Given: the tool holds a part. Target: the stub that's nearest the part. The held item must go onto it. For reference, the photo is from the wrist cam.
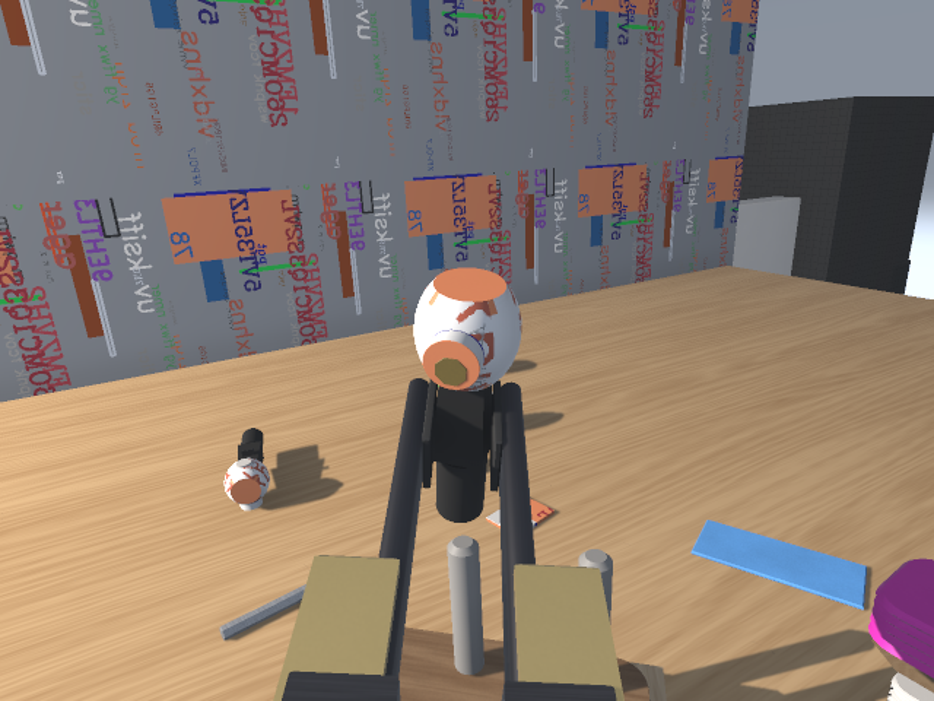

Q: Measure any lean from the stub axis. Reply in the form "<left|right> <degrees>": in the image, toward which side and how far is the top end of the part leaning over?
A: right 4.0
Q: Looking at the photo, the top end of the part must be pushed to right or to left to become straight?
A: left
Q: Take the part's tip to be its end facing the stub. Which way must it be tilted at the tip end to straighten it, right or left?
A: right
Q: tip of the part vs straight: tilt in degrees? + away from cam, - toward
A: +15.3°
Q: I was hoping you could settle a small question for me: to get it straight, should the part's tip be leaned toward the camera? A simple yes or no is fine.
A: Yes
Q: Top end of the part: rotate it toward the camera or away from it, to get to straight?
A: Away
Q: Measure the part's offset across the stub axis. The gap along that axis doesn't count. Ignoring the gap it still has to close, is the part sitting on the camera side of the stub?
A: Yes
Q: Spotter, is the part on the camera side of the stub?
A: Yes
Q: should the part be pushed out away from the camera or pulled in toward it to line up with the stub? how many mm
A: pushed out away from the camera, 3 mm
